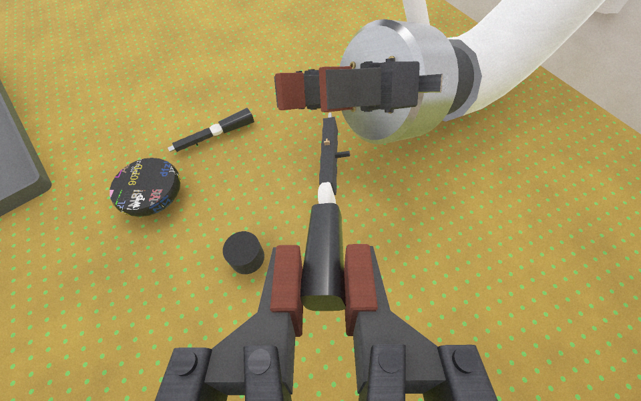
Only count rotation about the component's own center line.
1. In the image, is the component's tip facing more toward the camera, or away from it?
away
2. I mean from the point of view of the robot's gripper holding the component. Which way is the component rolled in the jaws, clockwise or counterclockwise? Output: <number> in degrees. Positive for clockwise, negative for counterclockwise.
-12
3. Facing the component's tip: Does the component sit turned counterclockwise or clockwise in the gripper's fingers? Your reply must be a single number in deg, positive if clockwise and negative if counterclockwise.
12
